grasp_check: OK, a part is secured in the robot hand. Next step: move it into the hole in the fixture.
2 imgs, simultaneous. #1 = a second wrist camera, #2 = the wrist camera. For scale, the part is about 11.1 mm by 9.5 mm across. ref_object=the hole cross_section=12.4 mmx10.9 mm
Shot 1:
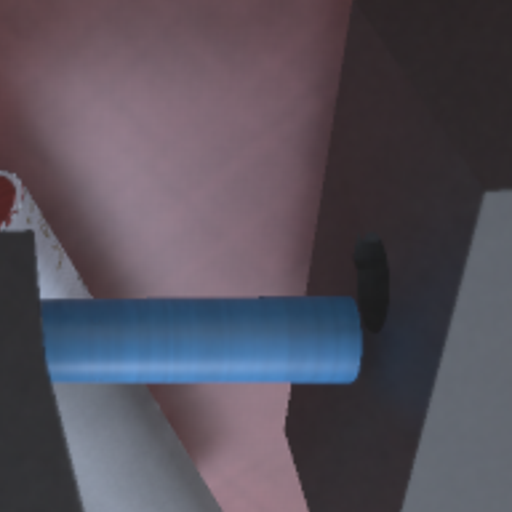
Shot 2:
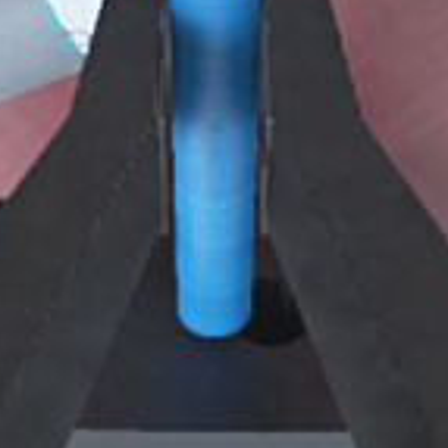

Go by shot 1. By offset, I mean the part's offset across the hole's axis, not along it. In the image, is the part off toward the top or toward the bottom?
Bottom
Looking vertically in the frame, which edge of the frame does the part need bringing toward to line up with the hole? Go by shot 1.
The top edge
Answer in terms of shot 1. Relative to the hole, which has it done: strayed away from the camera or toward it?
away
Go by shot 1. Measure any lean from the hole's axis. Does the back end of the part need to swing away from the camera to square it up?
No
